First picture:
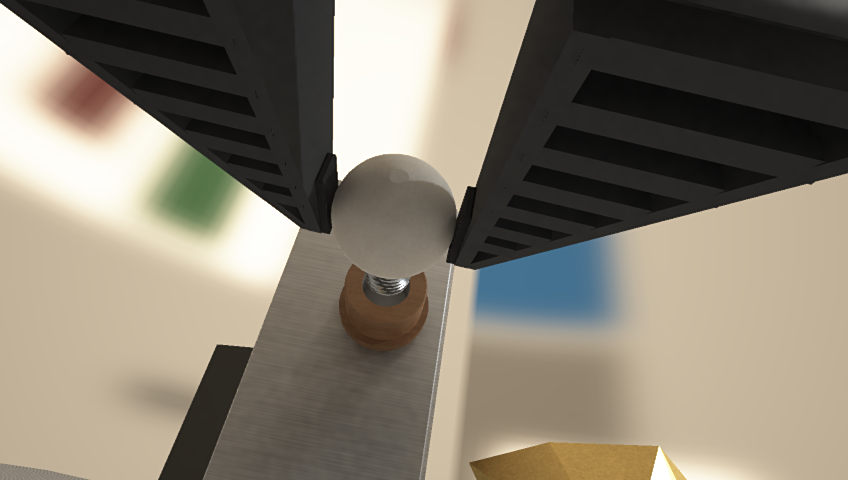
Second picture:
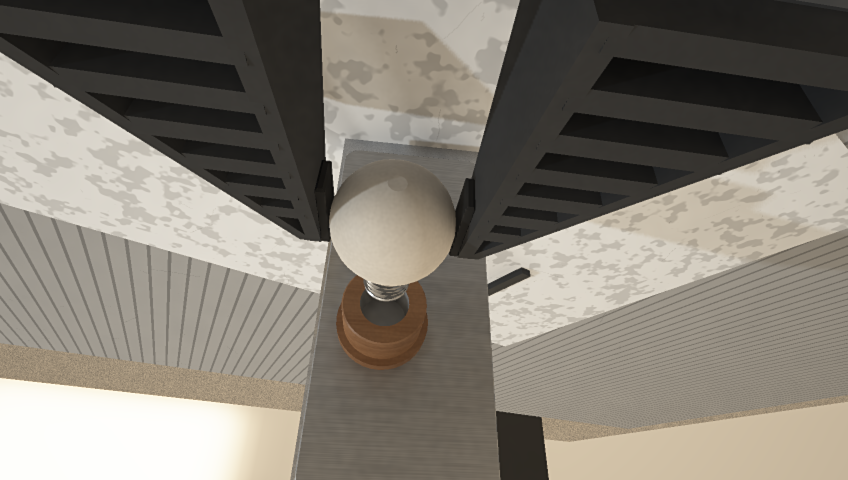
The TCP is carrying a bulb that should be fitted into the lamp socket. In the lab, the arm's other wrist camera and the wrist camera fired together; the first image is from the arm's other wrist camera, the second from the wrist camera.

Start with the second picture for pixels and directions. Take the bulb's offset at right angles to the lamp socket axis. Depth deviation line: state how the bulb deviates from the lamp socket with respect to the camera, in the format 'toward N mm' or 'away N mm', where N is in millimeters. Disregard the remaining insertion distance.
away 2.0 mm
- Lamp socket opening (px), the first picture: (386, 284)
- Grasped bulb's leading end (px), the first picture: (387, 276)
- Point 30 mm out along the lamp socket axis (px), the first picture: (393, 225)
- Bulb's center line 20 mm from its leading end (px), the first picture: (392, 234)
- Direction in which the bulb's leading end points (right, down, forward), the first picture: [-0.11, 0.52, 0.84]
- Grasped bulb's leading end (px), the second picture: (386, 281)
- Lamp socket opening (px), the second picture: (384, 302)
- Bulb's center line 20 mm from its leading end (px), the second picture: (391, 240)
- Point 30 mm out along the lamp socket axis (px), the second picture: (391, 246)
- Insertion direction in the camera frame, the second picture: [-0.11, 0.52, 0.84]
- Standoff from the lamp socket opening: 9.1 mm
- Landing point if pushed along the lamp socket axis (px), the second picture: (384, 296)
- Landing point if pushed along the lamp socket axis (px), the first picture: (385, 290)
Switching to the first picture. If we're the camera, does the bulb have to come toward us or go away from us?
away from us
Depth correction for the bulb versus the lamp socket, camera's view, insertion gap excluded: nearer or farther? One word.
farther
